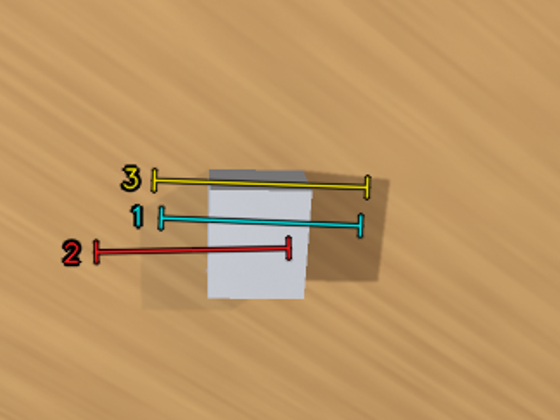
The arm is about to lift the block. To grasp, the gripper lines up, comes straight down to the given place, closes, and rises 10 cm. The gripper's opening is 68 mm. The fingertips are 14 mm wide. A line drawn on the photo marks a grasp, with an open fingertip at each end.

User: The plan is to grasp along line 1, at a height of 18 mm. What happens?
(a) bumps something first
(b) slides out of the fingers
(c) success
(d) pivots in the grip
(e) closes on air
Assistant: c
